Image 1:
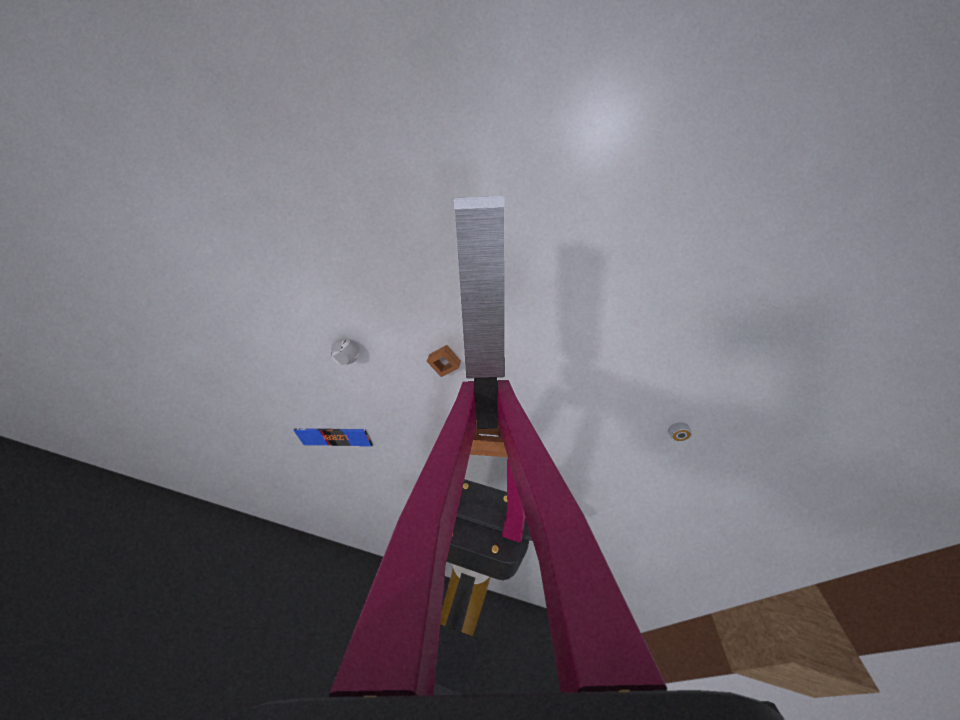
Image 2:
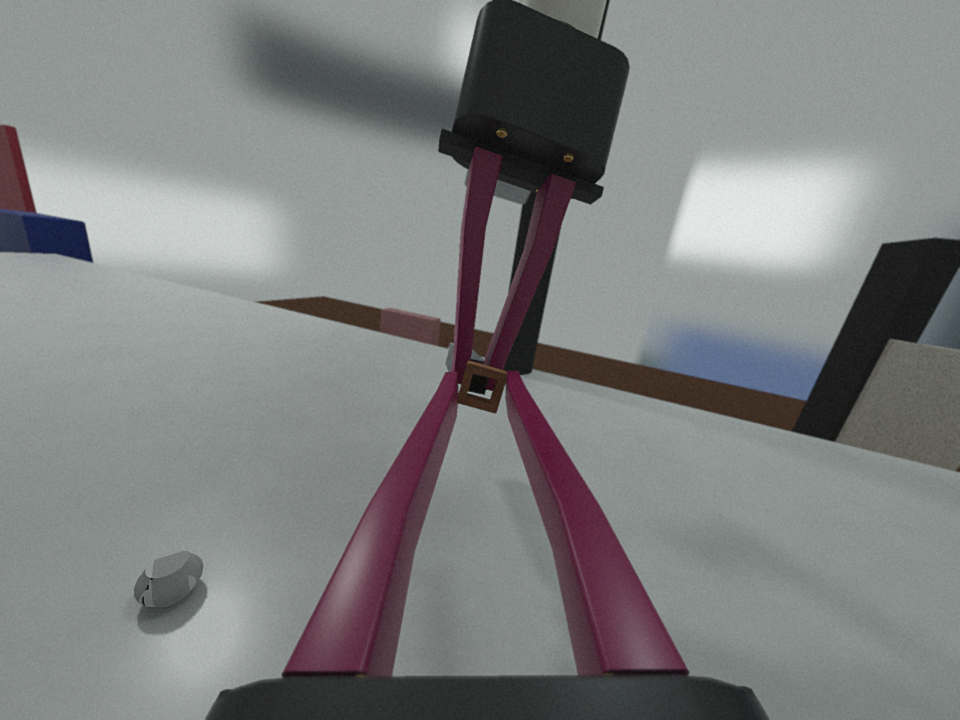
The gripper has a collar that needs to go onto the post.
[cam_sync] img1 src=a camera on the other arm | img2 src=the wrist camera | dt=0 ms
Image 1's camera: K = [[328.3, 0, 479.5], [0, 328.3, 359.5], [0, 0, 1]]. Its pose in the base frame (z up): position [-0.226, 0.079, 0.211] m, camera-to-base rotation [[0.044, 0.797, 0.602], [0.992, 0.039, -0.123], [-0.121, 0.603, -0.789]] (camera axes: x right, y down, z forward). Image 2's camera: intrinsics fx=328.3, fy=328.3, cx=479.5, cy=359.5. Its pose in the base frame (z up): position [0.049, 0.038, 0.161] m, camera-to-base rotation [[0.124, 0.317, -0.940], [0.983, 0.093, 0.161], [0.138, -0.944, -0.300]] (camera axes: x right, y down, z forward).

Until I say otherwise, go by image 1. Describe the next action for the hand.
Swing the collar's back end 9.7 degrees to the right, pivoting on its leading end. Shift the collar 1.6 mm to the left. Then push it straight on.
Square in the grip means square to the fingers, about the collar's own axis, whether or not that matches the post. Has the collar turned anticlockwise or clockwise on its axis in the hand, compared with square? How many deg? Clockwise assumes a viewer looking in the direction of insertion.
16.5 degrees clockwise
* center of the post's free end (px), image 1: [487, 424]
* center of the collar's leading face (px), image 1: [490, 428]
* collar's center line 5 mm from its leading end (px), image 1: [489, 435]
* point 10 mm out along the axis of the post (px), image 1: [487, 439]
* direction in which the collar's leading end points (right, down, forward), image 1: [0.13, -0.88, -0.46]
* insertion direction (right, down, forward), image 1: [-0.04, -0.89, -0.45]
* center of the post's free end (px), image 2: [477, 383]
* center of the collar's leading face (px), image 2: [481, 384]
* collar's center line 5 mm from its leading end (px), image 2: [481, 386]
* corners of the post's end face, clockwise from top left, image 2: [472, 375], [486, 378], [483, 392], [468, 389]
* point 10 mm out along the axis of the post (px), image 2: [481, 388]
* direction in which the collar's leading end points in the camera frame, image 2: [0.00, -0.12, 0.99]
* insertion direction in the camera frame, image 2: [-0.16, -0.15, 0.98]
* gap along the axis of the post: 2.3 mm
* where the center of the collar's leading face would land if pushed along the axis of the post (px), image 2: [481, 383]
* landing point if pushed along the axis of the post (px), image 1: [490, 424]
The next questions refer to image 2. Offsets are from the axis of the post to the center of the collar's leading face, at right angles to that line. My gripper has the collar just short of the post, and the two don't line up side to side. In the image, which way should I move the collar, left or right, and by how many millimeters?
Left, 1.6 mm
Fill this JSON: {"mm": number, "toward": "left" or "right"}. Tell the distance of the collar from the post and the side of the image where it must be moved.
{"mm": 1.6, "toward": "left"}
